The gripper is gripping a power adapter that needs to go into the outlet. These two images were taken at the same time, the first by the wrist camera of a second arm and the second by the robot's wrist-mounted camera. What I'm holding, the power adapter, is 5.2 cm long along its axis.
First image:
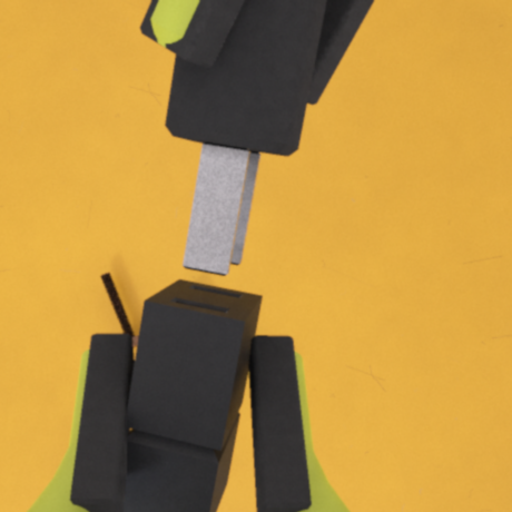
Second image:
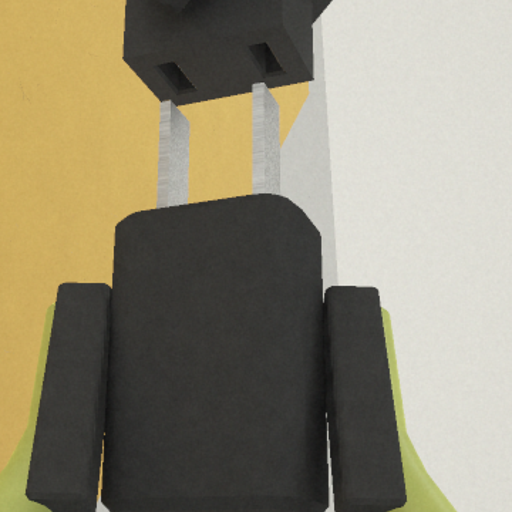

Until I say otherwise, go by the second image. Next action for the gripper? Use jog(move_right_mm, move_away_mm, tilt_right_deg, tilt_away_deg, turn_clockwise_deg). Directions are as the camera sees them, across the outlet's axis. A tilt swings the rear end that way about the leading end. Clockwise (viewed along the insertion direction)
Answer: jog(-0.1, -0.1, 0, 0, 0)

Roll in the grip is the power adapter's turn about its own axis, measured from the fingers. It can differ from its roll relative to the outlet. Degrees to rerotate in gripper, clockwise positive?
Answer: +22°

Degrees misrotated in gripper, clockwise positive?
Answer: -22°
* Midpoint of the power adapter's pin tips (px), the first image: x=213, y=266
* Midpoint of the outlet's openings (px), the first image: x=208, y=297
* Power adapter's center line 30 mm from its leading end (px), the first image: x=249, y=54
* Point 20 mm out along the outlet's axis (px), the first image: x=232, y=161
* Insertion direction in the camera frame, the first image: [-0.16, 0.97, 0.20]
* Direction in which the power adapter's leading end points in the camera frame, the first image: [-0.16, 0.97, 0.20]
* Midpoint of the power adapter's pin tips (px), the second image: x=219, y=101
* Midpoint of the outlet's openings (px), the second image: x=219, y=69
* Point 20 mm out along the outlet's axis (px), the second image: x=218, y=209
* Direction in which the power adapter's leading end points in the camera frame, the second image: [0.02, -0.94, 0.34]
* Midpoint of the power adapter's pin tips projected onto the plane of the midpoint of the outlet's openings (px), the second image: x=220, y=70
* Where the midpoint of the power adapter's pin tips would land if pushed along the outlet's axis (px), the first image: x=208, y=297
